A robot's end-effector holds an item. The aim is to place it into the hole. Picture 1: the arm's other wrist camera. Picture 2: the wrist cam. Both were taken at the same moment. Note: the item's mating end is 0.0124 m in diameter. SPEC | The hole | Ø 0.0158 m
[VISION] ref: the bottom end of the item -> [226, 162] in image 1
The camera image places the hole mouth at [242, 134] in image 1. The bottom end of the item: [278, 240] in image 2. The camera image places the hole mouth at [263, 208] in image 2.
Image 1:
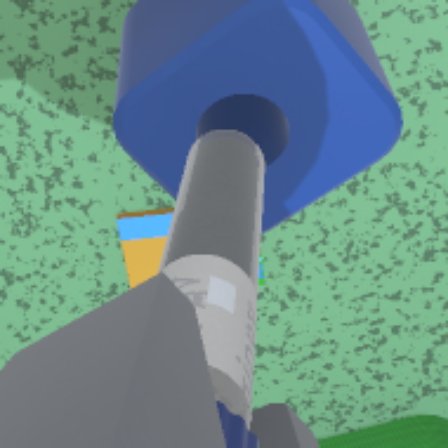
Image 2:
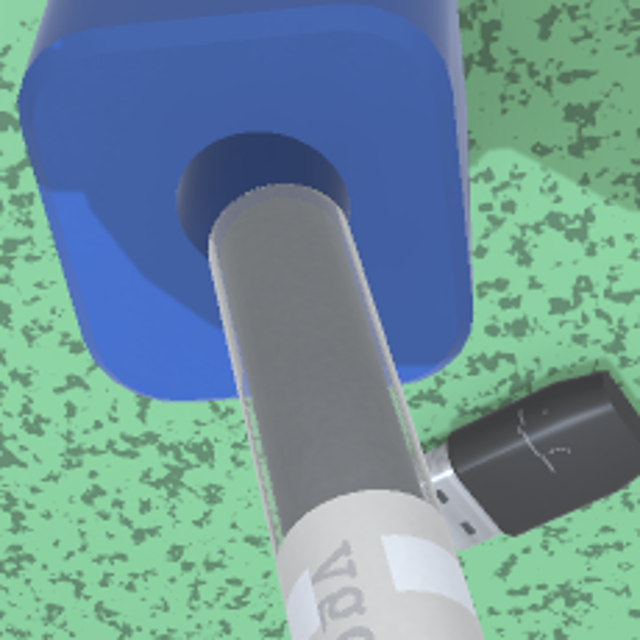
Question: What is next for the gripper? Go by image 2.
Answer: Swing the item's rear end 12 degrees to the left and 2 degrees away from the viewer, pivoting on its tip. Shift the item 1.6 mm to the left and 2.8 mm away from the viewer. Then push it straight in.
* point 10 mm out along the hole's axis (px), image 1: [247, 168]
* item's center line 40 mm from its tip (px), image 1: [204, 301]
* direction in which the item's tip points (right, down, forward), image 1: [0.12, -0.33, 0.93]
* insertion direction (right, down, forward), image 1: [0.00, -0.49, 0.87]
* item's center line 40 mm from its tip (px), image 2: [364, 557]
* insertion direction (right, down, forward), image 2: [0.02, -0.71, 0.71]
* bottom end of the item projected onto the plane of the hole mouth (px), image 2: [283, 183]
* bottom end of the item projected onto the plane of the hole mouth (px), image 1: [223, 133]
